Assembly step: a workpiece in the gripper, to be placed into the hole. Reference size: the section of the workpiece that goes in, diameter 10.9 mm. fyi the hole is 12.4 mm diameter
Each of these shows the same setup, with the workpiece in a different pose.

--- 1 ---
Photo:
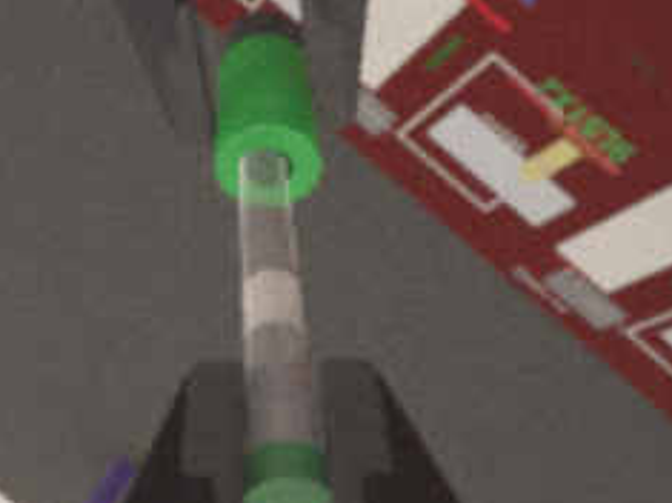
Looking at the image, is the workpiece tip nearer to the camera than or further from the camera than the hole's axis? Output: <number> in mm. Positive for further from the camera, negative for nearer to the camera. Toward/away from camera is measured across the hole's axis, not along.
-1.9

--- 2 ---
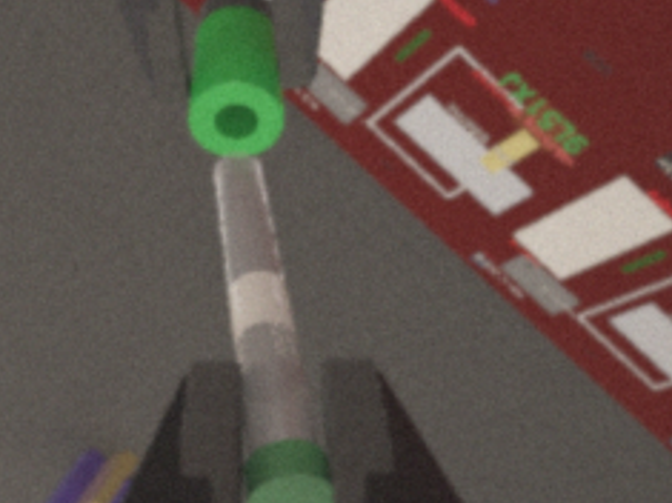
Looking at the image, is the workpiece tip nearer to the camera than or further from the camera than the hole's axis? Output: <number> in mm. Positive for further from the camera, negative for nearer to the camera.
-6.8

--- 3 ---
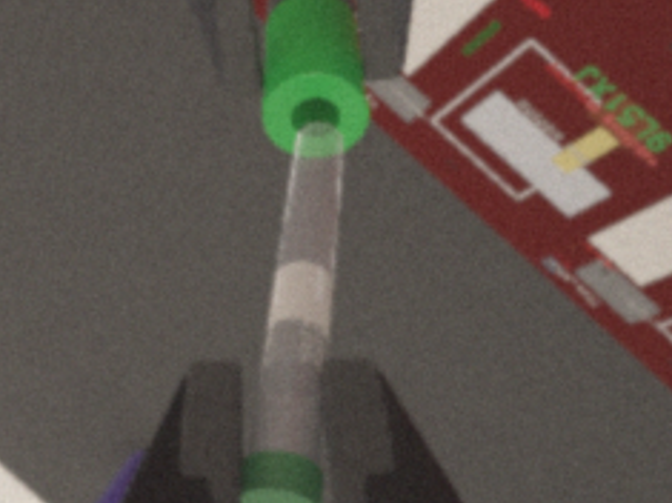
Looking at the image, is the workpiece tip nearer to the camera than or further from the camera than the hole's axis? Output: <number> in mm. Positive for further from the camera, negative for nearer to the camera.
-1.5

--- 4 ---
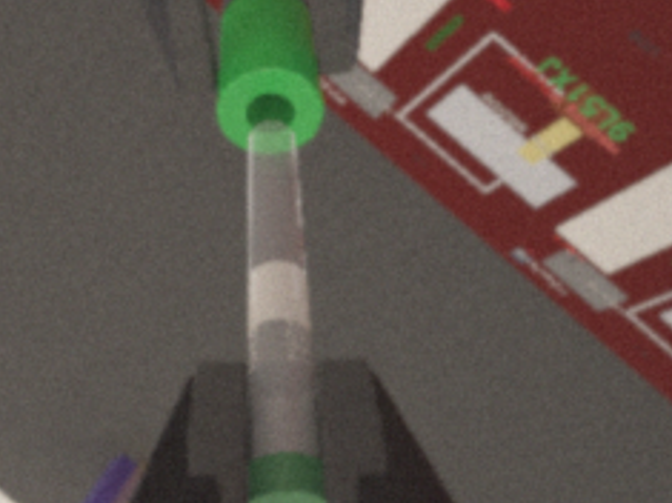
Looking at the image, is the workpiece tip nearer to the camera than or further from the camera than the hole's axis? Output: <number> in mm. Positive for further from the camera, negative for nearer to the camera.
0.0

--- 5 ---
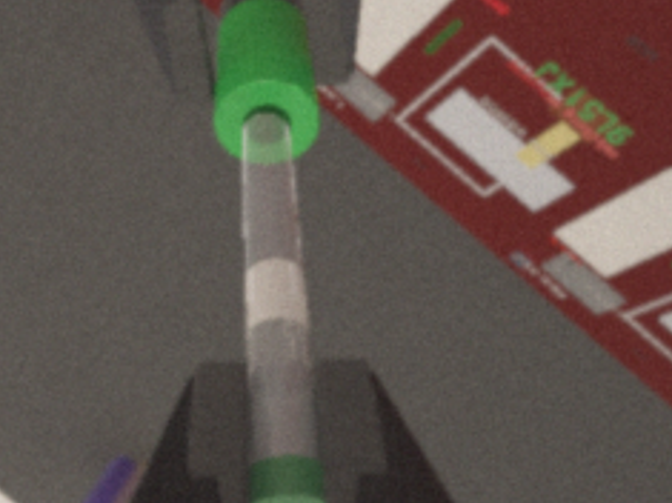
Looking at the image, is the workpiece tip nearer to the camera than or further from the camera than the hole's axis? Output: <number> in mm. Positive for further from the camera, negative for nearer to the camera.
-5.0

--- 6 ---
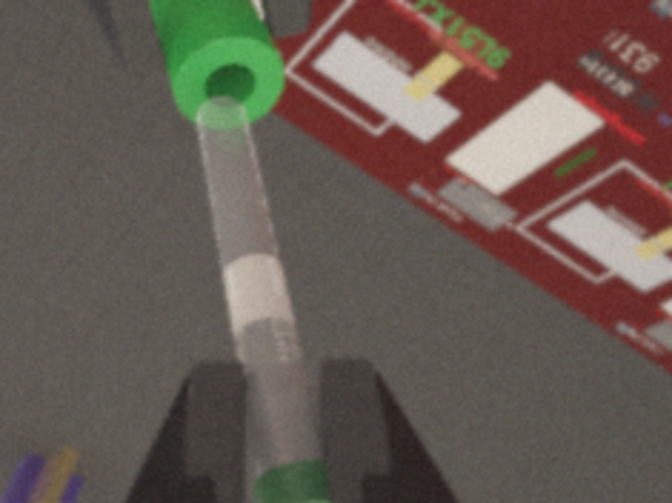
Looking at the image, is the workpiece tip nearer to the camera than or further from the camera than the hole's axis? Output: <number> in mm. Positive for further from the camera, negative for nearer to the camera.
+2.7
